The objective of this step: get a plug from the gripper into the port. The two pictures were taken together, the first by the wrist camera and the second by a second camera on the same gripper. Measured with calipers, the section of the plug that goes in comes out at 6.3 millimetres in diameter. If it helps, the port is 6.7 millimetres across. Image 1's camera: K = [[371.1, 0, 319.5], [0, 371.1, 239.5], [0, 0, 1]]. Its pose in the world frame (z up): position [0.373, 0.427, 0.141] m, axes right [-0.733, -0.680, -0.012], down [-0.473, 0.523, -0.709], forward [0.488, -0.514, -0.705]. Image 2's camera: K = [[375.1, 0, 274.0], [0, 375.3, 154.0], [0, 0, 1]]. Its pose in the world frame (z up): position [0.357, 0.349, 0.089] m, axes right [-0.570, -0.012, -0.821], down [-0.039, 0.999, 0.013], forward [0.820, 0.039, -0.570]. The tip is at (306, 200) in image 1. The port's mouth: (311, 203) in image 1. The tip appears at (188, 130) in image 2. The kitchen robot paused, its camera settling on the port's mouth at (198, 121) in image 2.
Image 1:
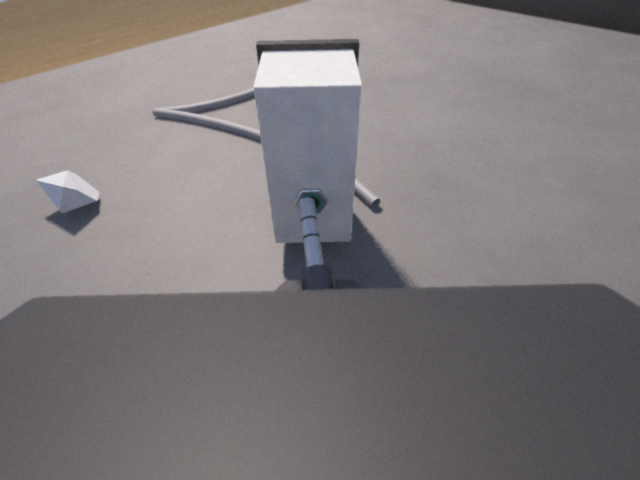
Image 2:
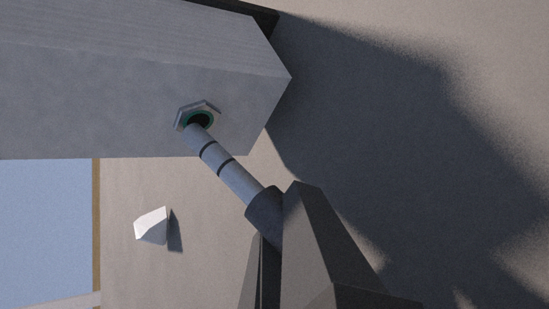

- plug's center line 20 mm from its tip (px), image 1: (312, 245)
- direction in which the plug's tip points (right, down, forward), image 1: [-0.14, -0.90, 0.42]
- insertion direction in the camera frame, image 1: [-0.02, -0.70, 0.71]
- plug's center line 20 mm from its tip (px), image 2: (234, 175)
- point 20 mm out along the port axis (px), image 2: (220, 177)
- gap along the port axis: 1.4 mm
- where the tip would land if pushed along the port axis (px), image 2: (187, 126)
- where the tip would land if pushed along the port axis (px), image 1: (306, 197)
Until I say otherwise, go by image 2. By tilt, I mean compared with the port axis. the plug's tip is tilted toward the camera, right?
yes
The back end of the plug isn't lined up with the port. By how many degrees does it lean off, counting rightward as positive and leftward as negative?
+20°
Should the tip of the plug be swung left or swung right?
It should be swung right.
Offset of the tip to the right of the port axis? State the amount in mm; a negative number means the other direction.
-3.3
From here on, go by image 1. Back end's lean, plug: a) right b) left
a
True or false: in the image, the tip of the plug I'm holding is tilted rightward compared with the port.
False
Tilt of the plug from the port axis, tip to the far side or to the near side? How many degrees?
20 degrees to the near side
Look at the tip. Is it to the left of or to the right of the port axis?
left
